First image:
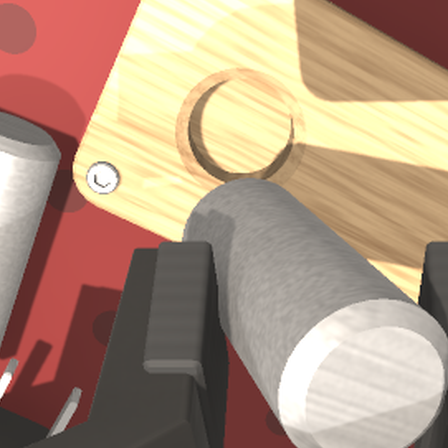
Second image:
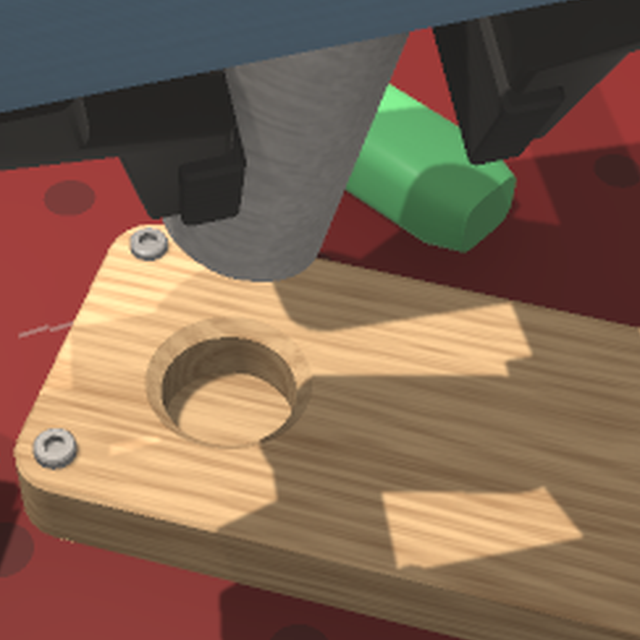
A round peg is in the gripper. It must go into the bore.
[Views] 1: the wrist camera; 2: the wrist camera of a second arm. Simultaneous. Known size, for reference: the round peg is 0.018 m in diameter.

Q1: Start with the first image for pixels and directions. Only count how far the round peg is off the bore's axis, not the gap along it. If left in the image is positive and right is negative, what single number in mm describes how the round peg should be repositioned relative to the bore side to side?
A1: -0.6 mm
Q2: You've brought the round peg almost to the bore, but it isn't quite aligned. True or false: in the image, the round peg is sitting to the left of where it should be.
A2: True
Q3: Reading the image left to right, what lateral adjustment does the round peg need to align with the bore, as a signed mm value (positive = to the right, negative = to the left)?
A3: +0.6 mm
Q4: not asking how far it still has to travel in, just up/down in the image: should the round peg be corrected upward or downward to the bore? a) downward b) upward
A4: b
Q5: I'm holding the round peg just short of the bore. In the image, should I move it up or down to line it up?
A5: up
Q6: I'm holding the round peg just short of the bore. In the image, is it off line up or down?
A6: down
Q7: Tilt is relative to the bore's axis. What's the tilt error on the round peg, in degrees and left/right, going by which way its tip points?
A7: 14° left
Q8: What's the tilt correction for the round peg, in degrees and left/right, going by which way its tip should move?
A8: 14° right
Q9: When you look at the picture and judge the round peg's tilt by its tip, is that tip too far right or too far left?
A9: The tip is too far left.
